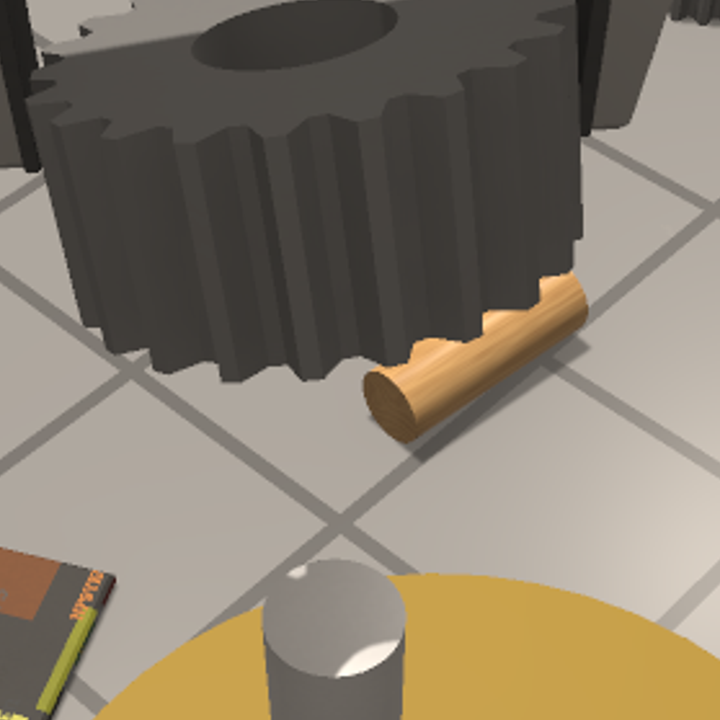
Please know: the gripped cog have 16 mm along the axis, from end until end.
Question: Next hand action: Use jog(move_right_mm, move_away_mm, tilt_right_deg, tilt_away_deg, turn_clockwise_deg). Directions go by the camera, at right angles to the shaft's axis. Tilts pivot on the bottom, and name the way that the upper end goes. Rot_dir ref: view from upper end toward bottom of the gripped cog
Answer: jog(-0.1, -2.3, 6, -18, 0)
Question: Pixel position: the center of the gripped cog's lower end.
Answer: (325, 255)
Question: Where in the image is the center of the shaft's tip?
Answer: (333, 616)
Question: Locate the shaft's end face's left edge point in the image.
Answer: (261, 618)
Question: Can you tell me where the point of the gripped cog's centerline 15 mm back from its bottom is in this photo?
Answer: (295, 44)
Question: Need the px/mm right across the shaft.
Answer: 10.6
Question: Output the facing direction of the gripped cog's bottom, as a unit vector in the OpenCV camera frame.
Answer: [0.15, 0.76, 0.63]
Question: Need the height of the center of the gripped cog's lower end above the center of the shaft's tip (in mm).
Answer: 42.0 mm
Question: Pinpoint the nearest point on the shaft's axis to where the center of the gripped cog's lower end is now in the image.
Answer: (325, 278)
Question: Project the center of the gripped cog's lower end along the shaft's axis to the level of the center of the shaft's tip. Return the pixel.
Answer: (334, 596)
